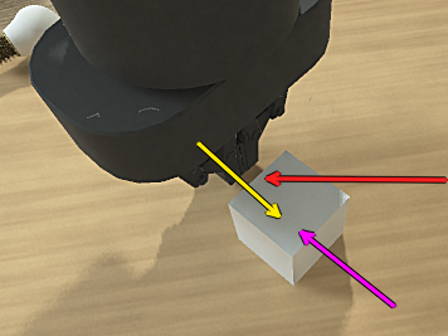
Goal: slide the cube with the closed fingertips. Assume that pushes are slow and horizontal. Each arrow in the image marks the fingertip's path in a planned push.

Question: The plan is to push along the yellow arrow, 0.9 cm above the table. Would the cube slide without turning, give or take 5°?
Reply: Yes
